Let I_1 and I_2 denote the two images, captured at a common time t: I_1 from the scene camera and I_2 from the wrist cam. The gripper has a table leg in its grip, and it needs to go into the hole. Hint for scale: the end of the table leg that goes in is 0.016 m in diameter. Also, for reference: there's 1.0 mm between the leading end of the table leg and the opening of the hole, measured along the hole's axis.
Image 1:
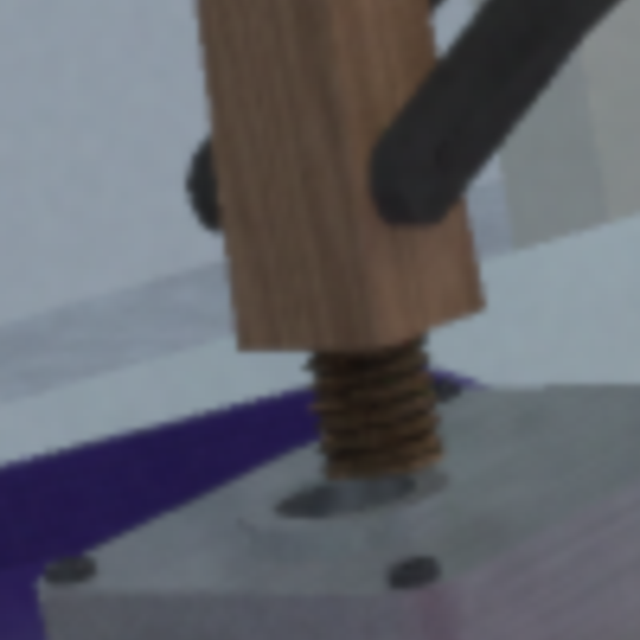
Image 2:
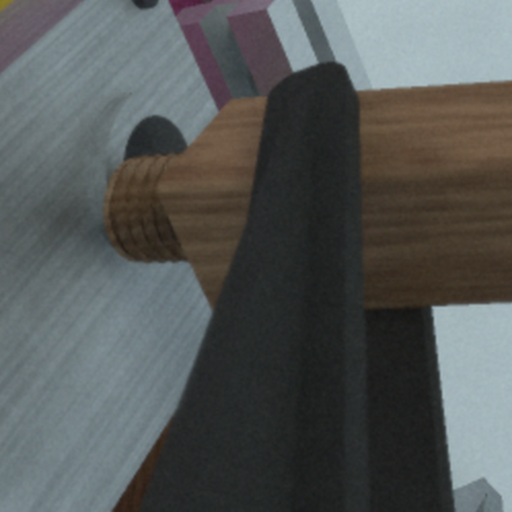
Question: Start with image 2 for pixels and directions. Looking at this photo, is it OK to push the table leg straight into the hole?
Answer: Not yet. Swing the table leg's back end 2° toward the top of the picture and 2° further from the camera, pivoting on its tip. Shift the table leg 5.3 mm toward the top of the picture and 7.6 mm further from the camera. Then guide it straight in.
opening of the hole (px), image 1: x=345, y=497
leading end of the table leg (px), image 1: x=383, y=467
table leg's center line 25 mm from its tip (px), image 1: x=352, y=265
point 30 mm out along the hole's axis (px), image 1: x=301, y=255
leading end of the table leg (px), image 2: x=136, y=209
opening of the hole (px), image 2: x=159, y=171
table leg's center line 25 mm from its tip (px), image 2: x=271, y=201
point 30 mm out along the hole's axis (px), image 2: x=322, y=149
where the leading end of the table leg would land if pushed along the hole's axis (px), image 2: x=131, y=209
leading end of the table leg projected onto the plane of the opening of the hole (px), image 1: x=385, y=475
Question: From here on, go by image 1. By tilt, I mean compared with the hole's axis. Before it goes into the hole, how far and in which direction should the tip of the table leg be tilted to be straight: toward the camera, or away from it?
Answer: 3° away from the camera
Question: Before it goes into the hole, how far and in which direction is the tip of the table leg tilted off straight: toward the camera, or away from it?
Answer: 3° toward the camera
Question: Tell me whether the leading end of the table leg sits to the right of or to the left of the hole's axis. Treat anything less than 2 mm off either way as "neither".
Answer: right
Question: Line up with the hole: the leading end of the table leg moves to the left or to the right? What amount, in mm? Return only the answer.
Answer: 5.2 mm left
